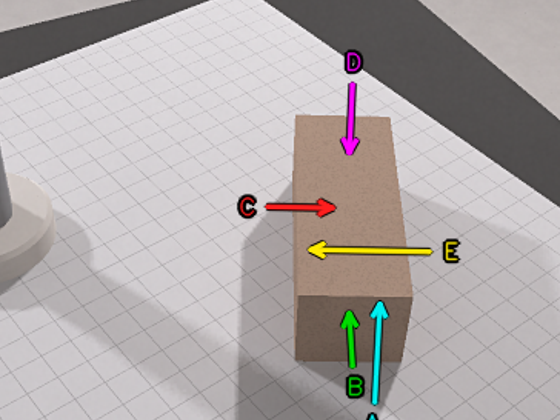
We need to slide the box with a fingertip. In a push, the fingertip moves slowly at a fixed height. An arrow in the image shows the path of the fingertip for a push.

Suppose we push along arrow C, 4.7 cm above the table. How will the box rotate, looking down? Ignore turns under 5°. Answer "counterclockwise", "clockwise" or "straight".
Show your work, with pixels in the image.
The push goes from [267, 206] to [332, 207].
In the image, it goes mostly right.
The center of mass is at [345, 231]. Projected to the push's height, it's at [347, 209].
The push's line passes through the center of mass.
Pushing right, through the center of mass, slides it with almost no turn.
Answer: straight
